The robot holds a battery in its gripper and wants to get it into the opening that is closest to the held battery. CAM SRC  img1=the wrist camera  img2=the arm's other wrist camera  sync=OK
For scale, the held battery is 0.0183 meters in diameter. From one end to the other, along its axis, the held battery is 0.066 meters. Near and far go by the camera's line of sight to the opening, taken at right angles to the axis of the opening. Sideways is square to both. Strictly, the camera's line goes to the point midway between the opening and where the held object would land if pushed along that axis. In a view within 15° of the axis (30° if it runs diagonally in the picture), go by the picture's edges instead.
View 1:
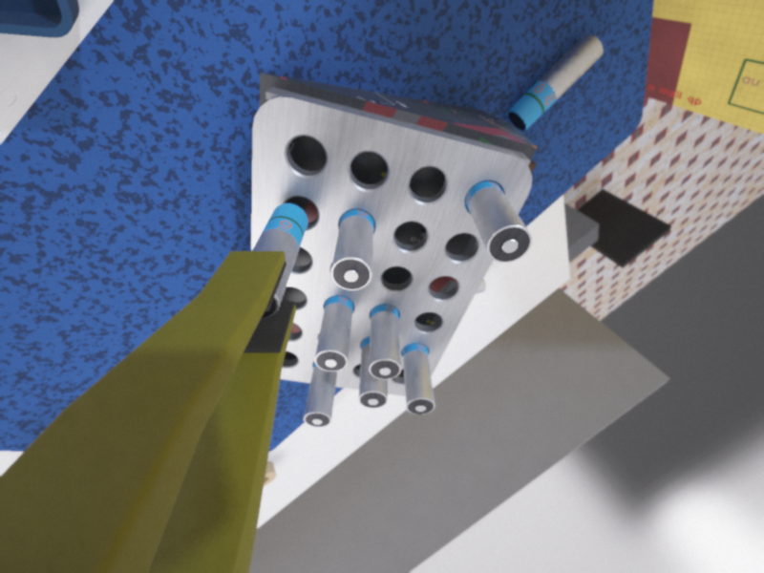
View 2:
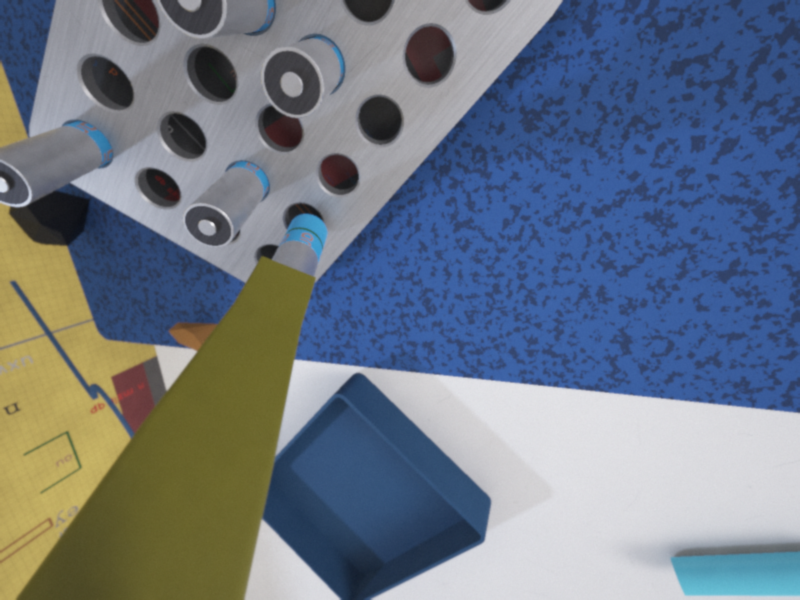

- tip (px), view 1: x=290, y=219
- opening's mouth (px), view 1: x=300, y=214
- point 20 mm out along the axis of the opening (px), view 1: x=292, y=232
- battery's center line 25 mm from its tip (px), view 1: x=279, y=244
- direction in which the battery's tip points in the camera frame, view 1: [0.00, -0.62, 0.78]
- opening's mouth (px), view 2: x=303, y=221
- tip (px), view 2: x=308, y=230
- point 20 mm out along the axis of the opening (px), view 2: x=294, y=241
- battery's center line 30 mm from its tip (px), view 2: x=295, y=263
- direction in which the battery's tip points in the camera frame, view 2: [0.00, -0.62, 0.78]
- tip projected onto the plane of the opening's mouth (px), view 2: x=311, y=225
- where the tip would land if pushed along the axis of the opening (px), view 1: x=292, y=213
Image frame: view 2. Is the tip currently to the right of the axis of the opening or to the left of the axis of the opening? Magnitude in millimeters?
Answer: right, 4.1 mm
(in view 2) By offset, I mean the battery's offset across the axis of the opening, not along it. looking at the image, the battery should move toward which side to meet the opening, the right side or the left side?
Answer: the left side
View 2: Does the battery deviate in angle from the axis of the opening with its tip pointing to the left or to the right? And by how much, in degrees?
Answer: 0 deg
